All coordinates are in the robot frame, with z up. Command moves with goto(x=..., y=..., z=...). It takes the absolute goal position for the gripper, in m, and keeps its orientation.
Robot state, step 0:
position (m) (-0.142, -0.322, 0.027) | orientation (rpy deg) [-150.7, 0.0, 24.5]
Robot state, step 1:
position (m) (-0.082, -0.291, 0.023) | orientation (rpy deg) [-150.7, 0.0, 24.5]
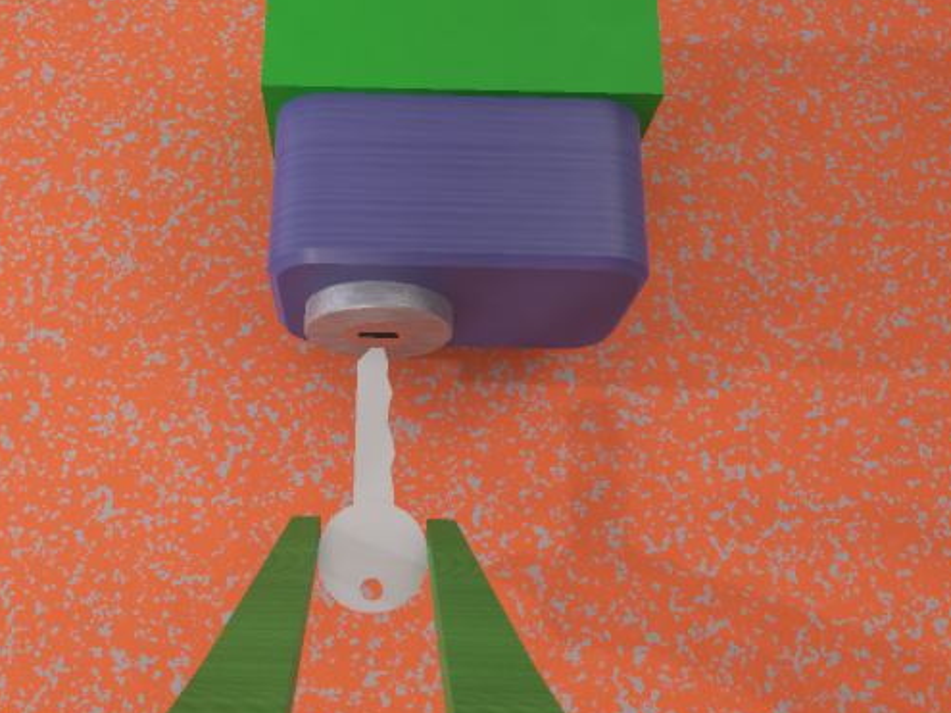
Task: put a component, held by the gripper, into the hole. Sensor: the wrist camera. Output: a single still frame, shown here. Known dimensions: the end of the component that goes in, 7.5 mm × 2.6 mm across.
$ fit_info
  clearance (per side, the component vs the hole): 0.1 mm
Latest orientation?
[-150.7, 0.0, 24.5]
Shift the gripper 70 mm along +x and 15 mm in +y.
goto(x=-0.012, y=-0.276, z=0.023)
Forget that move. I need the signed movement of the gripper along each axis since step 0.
(0.060, 0.031, -0.004)
